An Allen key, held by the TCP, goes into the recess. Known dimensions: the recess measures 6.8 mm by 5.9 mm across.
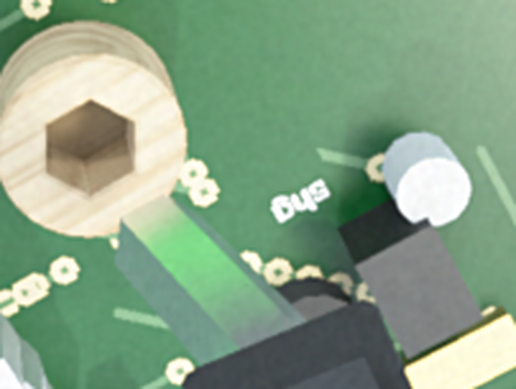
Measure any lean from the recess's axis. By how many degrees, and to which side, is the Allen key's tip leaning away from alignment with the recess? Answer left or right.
13 degrees, left

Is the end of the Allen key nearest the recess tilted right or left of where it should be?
left

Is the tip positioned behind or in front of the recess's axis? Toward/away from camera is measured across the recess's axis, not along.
Behind
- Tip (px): (156, 238)
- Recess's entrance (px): (90, 149)
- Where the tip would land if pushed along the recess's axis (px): (144, 190)
